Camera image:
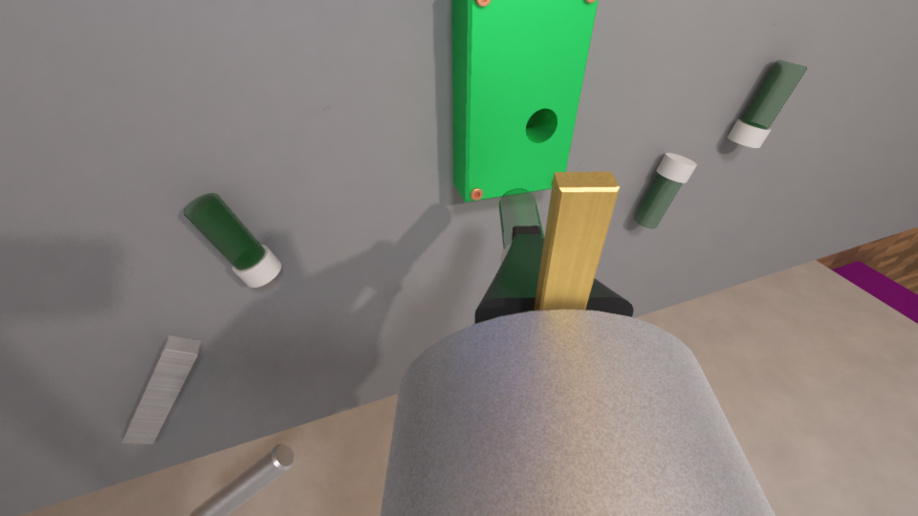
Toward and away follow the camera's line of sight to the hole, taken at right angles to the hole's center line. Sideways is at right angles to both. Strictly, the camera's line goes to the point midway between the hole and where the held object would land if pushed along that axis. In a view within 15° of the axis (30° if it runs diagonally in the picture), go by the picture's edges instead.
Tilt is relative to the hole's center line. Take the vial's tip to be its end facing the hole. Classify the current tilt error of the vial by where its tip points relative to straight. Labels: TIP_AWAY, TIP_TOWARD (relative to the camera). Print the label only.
TIP_AWAY
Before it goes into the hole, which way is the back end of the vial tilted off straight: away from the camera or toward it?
The back end is tilted 10.3° toward the camera.
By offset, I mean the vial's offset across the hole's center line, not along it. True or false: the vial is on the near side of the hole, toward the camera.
True
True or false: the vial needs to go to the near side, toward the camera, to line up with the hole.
False
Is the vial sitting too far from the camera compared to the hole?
No
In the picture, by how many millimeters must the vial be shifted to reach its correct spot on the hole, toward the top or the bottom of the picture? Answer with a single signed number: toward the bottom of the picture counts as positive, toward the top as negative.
-32.7 mm
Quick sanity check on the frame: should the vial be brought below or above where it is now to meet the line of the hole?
Above
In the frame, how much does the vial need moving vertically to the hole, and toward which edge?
32.7 mm, toward the top edge
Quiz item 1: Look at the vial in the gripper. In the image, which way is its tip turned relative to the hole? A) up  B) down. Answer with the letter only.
A
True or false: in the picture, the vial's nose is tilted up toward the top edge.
True
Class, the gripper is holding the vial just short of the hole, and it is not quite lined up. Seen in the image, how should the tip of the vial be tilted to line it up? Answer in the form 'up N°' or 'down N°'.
down 14.8°
